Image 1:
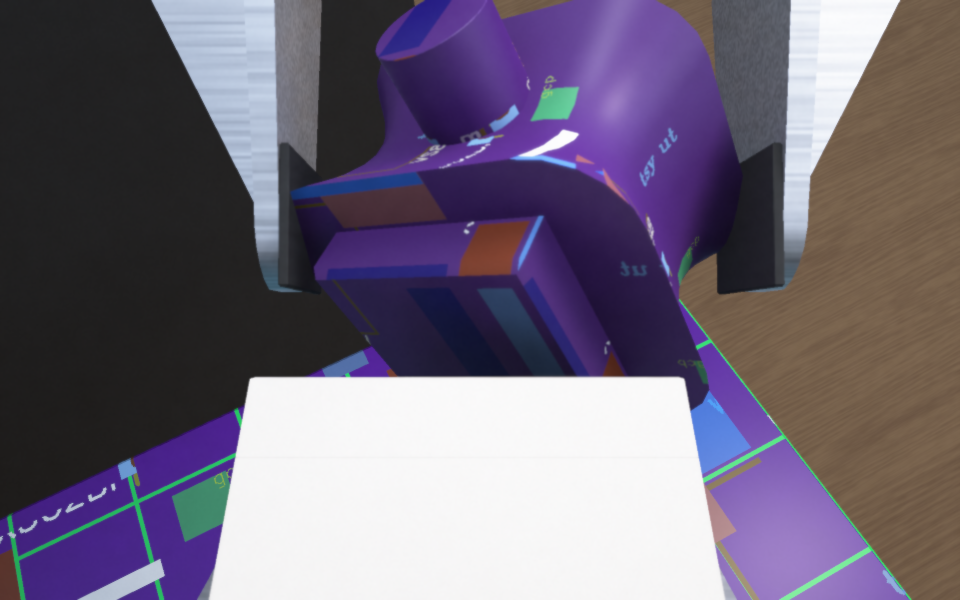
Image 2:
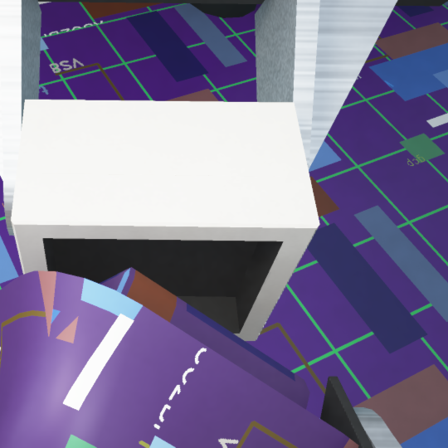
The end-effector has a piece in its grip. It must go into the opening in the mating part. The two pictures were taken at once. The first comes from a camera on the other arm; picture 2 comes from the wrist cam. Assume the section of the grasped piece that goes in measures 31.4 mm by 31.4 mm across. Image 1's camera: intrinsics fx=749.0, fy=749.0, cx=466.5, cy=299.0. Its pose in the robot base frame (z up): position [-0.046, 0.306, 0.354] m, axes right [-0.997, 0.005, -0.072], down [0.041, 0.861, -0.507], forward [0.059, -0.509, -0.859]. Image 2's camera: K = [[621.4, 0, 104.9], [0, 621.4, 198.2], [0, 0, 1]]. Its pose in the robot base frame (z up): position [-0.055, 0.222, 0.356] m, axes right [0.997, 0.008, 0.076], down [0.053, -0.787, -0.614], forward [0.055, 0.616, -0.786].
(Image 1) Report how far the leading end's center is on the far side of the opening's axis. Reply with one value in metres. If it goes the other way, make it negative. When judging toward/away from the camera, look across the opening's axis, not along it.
-0.0066
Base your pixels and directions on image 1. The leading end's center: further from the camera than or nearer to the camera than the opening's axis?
Nearer
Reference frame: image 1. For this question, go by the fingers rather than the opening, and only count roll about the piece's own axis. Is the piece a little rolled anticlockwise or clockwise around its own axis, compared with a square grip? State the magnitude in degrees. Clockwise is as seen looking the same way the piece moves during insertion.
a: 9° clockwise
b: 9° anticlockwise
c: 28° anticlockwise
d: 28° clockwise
d
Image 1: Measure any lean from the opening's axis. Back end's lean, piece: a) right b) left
a
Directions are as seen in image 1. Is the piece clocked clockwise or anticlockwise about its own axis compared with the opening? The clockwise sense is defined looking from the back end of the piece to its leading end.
Clockwise
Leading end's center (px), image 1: (463, 355)
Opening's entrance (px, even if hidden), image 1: (467, 459)
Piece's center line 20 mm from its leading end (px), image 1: (516, 243)
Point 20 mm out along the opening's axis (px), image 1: (467, 326)
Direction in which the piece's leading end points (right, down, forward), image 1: [-0.37, 0.76, -0.53]
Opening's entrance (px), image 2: (154, 292)
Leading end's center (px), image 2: (163, 341)
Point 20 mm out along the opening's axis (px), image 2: (158, 410)
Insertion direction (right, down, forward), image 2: [0.01, -0.83, 0.56]
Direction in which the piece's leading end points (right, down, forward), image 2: [0.38, -0.77, 0.51]
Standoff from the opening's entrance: 0.0114 m
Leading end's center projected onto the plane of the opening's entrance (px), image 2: (160, 274)
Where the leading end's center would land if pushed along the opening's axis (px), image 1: (463, 438)
